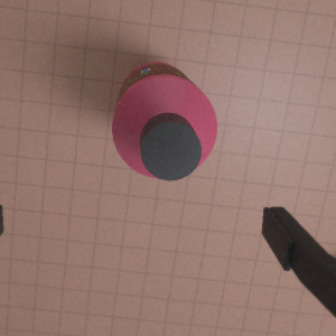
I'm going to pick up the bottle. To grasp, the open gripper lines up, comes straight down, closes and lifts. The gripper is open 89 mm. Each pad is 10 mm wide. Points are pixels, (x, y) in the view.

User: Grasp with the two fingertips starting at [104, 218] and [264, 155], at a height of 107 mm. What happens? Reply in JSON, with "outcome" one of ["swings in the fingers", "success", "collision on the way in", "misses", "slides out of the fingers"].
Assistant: {"outcome": "misses"}
